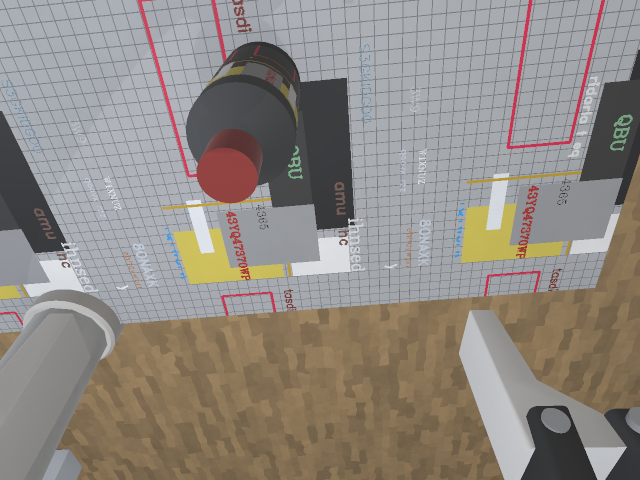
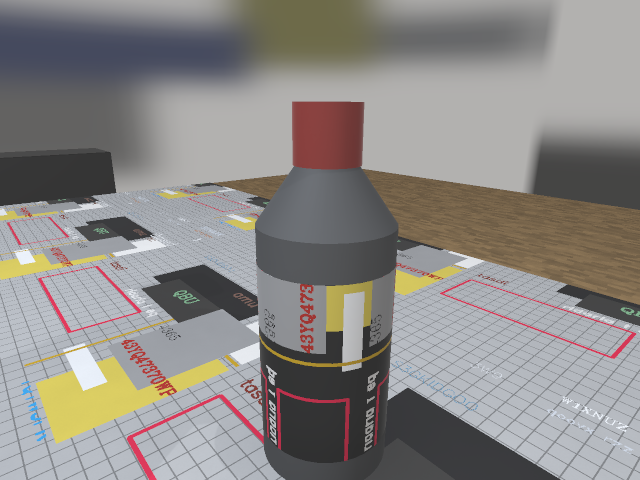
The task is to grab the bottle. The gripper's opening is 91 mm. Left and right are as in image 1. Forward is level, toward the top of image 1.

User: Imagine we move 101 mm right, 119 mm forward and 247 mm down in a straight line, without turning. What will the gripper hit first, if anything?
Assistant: Nothing
